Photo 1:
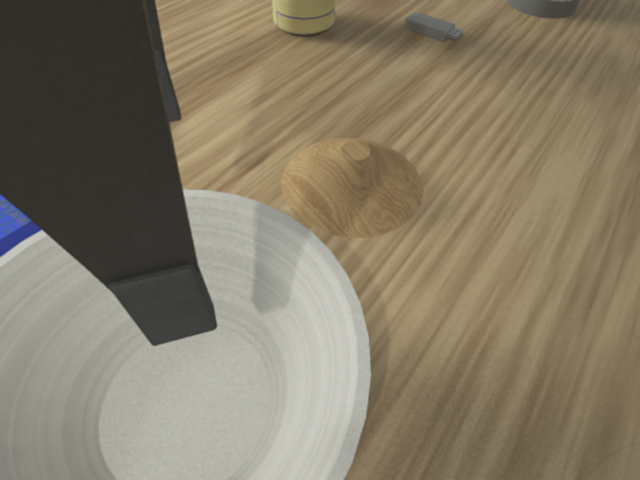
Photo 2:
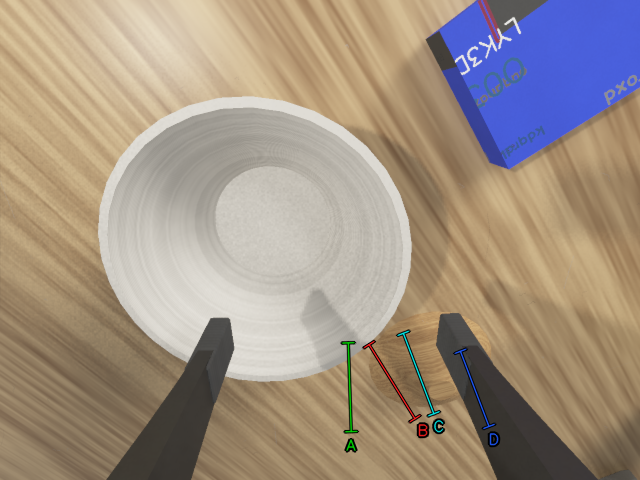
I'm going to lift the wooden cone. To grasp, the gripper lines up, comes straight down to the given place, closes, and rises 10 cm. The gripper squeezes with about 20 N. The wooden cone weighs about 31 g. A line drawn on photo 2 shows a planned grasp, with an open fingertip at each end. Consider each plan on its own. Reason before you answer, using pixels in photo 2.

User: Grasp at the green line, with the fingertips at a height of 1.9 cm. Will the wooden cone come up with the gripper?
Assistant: Open fingertips: (348, 342) and (351, 431)
Way in: clear.
Between the pads: nothing. They close 3.6 cm to the side of it.
Answer: No

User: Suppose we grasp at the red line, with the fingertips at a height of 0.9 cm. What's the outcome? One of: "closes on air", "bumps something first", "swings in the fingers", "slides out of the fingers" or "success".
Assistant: Open fingertips: (369, 344) and (414, 418)
Way in: clear.
The fingers overlap it by 0.6 cm from their tips.
They meet a corner or a slope.
That's too steep for friction to hold.
Answer: slides out of the fingers
